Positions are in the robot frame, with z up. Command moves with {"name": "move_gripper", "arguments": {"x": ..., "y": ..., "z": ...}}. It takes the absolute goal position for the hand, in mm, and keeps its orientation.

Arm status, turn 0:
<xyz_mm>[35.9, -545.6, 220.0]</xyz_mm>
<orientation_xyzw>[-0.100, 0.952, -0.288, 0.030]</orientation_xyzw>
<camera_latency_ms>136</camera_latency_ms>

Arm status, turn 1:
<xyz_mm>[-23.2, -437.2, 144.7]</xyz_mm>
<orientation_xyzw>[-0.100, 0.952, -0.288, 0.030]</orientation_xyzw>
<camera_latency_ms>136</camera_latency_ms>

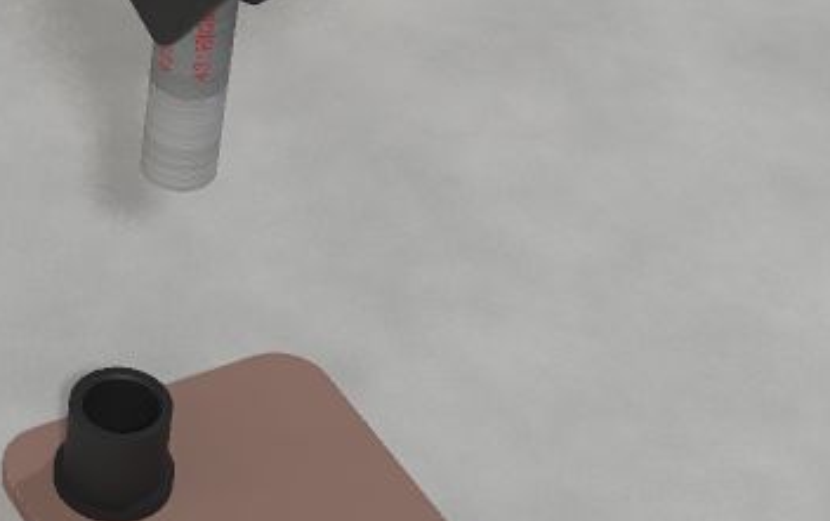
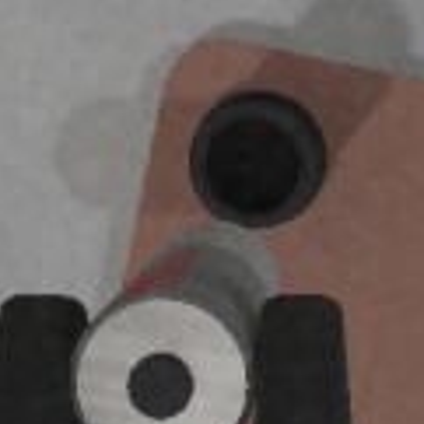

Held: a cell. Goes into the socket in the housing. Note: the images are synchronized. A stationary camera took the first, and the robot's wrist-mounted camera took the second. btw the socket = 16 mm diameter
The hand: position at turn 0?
[35.9, -545.6, 220.0]

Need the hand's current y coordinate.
-437.2 mm

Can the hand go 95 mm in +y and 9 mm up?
{"name": "move_gripper", "arguments": {"x": -23.2, "y": -342.2, "z": 153.7}}
